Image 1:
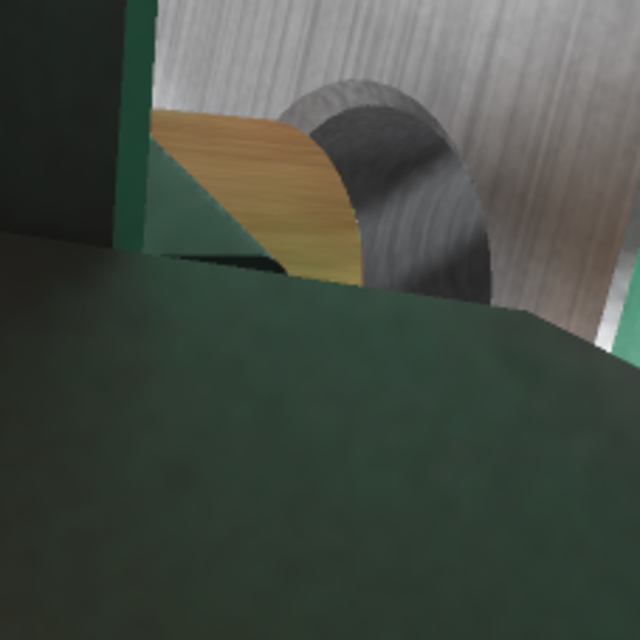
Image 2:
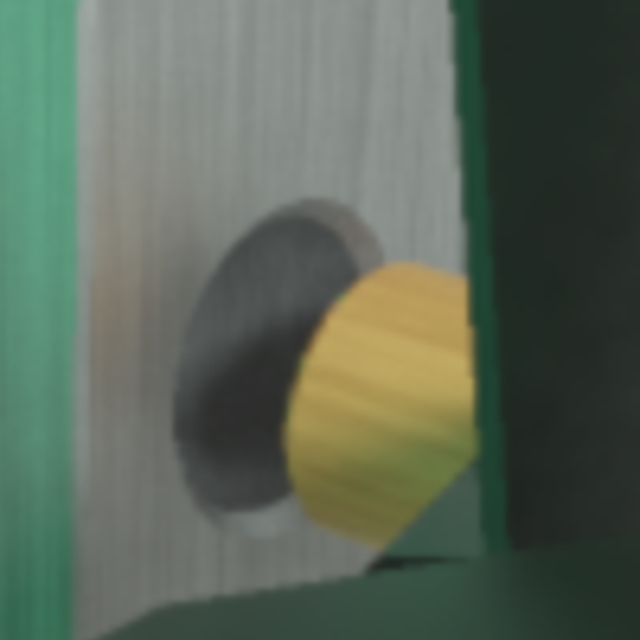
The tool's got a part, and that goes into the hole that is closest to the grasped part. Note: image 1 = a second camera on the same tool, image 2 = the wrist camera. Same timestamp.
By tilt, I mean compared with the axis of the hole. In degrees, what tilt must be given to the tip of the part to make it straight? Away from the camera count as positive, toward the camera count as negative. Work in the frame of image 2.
+2°
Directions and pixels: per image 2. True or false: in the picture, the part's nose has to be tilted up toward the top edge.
False
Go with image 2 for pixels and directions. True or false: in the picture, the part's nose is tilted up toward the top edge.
True
